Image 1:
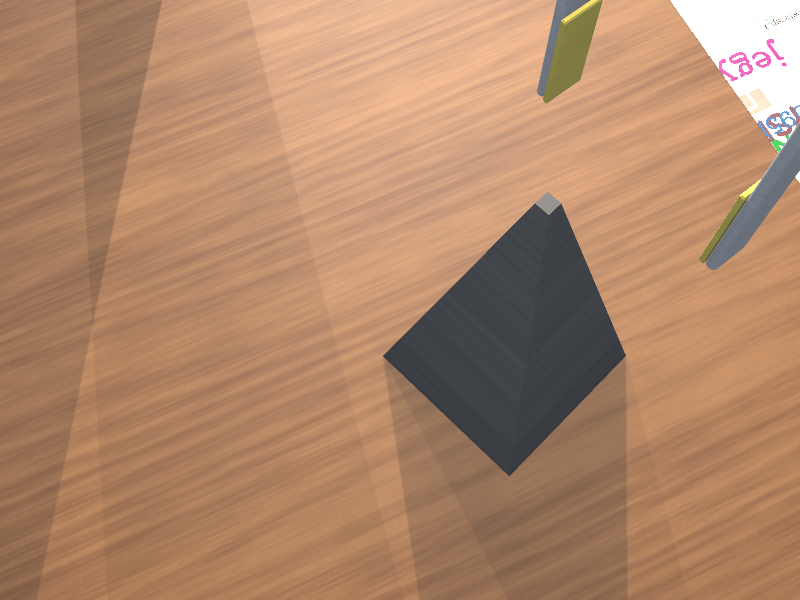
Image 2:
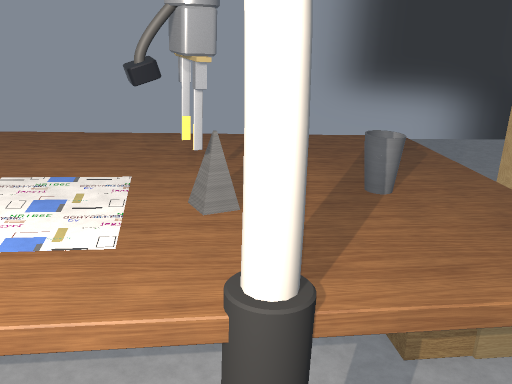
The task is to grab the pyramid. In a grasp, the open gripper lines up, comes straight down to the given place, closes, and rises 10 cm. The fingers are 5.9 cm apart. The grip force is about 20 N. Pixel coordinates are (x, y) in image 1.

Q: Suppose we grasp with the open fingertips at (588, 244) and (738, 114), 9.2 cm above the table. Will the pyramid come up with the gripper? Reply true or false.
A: false
